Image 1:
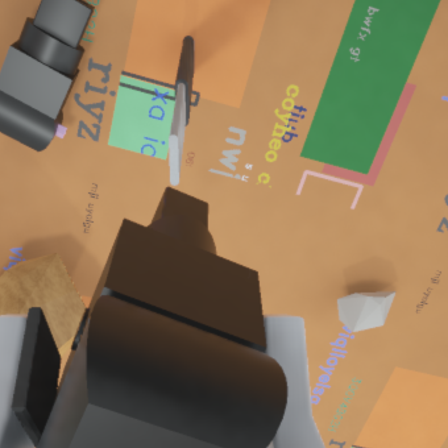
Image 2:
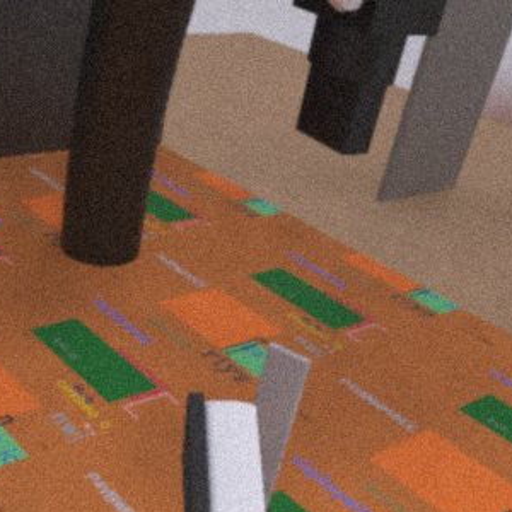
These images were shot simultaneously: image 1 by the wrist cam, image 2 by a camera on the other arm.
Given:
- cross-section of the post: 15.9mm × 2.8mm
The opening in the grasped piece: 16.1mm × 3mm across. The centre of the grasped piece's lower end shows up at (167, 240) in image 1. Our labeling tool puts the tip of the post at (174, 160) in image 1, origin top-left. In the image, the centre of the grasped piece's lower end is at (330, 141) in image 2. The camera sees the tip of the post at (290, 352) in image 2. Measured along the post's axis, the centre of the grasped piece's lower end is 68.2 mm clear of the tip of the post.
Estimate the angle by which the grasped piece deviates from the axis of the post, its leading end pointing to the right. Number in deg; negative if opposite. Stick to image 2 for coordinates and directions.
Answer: 0
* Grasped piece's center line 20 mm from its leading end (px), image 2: (349, 68)
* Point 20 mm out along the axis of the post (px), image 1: (170, 184)
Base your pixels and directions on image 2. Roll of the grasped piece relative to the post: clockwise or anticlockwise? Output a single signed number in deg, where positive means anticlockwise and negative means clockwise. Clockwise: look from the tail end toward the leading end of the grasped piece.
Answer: -24
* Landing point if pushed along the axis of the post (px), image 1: (180, 140)
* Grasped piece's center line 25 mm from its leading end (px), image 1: (159, 300)
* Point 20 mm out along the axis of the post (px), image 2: (304, 299)
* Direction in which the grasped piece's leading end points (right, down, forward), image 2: [-0.12, 0.80, 0.59]
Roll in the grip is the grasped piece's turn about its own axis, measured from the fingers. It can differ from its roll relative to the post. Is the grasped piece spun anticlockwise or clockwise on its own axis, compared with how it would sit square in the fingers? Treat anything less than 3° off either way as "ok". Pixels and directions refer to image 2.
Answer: Clockwise
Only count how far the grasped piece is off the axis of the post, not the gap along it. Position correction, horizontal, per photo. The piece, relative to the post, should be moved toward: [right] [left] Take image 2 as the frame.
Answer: Right
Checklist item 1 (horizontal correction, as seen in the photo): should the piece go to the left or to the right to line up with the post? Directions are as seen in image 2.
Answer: Right
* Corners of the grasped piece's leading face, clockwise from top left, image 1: (166, 184), (209, 202), (168, 289), (128, 274)
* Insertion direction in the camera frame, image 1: [0.00, -0.55, 0.83]
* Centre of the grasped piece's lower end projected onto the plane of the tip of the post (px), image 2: (277, 343)
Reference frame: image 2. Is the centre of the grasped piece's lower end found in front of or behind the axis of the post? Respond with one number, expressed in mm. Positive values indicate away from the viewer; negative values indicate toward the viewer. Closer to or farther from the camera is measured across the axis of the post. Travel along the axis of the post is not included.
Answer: 4
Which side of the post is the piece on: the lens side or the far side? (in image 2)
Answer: the far side
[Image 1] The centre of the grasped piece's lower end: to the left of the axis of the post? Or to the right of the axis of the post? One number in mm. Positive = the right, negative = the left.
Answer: 1
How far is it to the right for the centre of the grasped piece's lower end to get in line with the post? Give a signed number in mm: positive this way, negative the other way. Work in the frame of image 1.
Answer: -1
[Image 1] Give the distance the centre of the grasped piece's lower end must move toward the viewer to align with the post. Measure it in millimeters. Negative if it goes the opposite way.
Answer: -6
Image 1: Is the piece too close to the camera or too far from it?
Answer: Too close
